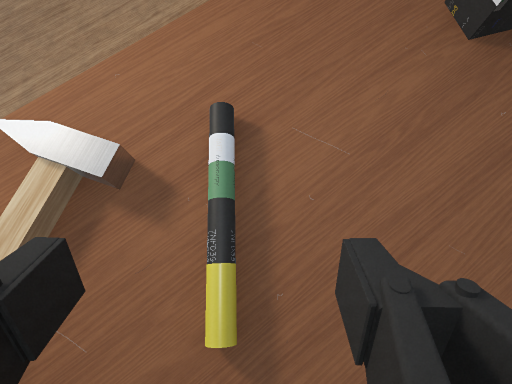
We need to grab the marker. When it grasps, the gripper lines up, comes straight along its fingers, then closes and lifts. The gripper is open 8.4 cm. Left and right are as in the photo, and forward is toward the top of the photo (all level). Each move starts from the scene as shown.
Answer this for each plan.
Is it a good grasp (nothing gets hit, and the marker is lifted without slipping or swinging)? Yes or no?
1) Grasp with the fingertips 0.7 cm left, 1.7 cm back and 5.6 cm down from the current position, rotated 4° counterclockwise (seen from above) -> No
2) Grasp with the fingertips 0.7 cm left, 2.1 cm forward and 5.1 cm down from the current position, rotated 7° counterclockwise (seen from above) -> No
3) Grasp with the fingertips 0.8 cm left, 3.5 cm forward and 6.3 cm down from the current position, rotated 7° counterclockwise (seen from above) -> Yes
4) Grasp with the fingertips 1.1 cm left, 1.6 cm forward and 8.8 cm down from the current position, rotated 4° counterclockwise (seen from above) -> No
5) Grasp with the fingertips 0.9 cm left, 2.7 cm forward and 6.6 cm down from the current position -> Yes
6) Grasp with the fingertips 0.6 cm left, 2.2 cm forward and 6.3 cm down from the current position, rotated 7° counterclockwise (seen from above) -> Yes
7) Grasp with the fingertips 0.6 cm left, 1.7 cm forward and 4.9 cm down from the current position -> No
